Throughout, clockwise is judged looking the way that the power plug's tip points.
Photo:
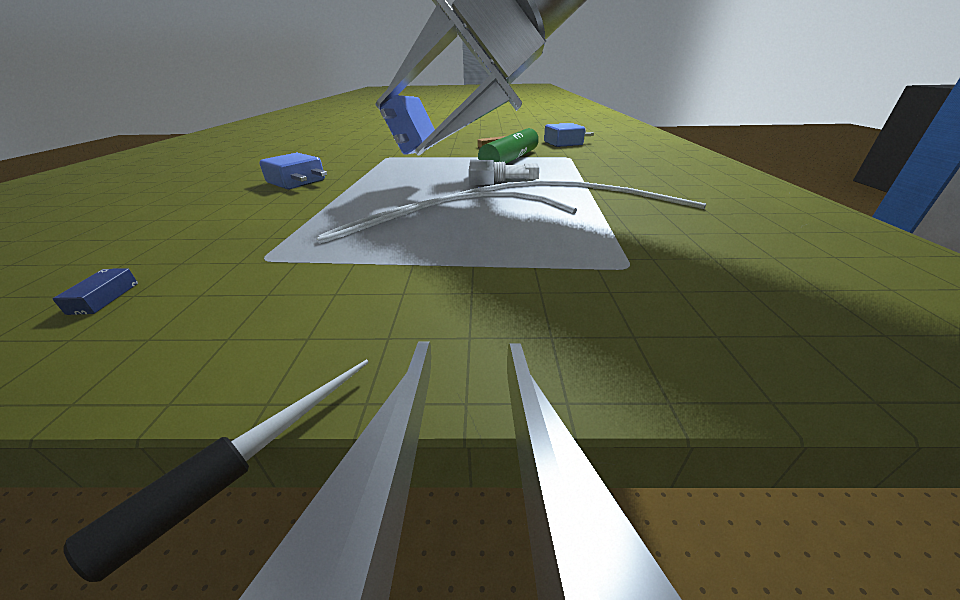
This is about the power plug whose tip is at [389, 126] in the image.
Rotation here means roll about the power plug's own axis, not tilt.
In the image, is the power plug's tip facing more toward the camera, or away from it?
toward
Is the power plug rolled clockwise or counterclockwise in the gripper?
counterclockwise
